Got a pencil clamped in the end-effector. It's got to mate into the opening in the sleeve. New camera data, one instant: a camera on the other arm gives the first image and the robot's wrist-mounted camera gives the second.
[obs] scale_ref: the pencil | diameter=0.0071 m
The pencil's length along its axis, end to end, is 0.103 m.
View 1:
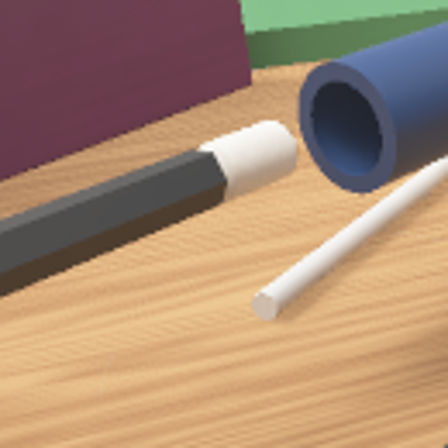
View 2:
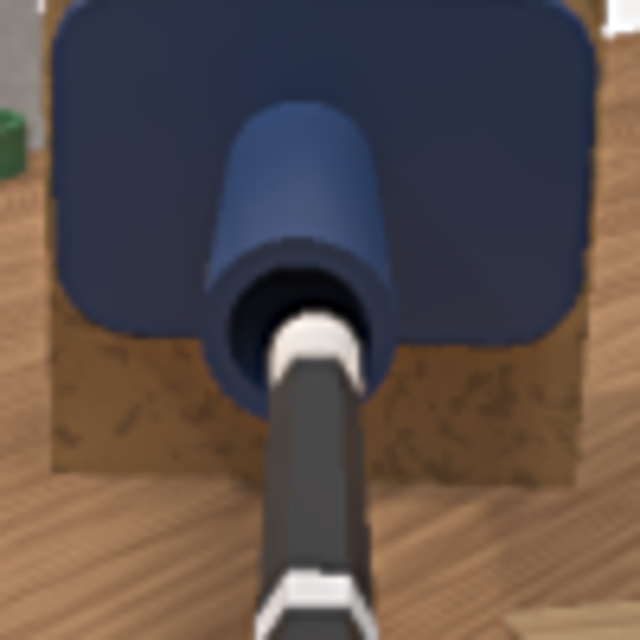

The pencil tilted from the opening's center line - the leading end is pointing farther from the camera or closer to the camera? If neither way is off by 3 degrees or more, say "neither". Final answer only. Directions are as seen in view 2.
neither
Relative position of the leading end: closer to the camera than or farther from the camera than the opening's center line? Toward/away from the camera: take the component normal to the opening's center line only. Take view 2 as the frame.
Closer
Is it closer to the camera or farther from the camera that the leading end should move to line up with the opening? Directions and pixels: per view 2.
Farther
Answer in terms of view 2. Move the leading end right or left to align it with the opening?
Left
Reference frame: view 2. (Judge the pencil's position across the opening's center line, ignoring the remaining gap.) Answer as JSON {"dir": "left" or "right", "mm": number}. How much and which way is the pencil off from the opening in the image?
{"dir": "right", "mm": 1.4}
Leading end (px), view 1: (283,146)
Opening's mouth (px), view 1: (345,128)
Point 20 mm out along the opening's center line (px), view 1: (208,183)
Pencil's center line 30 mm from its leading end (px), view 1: (31,246)
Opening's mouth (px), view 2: (298,333)
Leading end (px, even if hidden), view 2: (315,353)
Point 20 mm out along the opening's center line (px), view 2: (297,405)
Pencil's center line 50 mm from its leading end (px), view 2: (316,598)
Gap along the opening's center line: 10.6 mm
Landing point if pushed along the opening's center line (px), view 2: (315,318)
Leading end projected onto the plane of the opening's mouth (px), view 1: (352,119)
